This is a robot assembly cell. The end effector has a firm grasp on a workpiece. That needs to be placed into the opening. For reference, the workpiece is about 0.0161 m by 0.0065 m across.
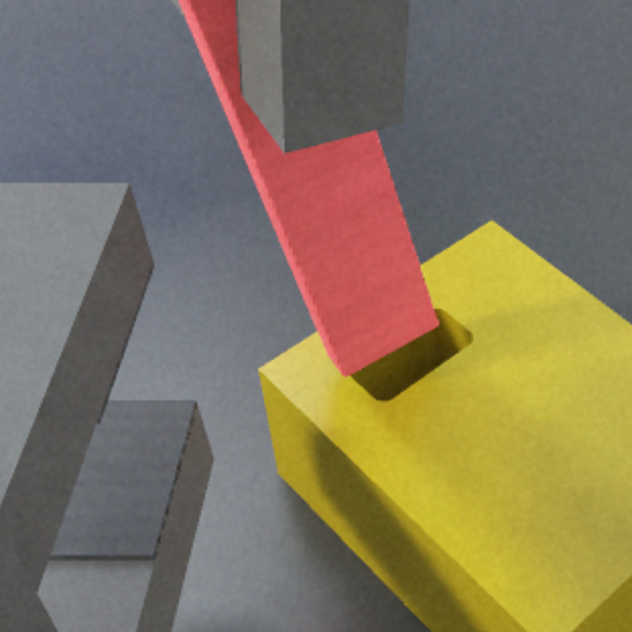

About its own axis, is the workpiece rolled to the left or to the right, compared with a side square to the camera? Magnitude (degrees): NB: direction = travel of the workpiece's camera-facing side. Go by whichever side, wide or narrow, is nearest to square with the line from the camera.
right, 12°
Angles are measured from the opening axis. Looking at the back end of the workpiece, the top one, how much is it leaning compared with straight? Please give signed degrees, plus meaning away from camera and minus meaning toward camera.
+6°
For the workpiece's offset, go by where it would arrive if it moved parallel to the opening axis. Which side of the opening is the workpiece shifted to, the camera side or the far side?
The camera side, 1.2 mm.
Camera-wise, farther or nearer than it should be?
Nearer
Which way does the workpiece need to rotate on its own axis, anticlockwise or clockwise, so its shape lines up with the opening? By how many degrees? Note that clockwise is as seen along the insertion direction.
anticlockwise, 13°
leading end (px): (384, 341)
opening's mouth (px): (411, 353)
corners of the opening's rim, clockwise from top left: (341, 368), (437, 304), (478, 338), (382, 406)
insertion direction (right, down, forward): [-0.05, 0.71, 0.70]
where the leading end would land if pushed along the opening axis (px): (385, 361)
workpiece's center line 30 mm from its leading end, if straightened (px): (374, 192)
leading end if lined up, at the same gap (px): (410, 333)
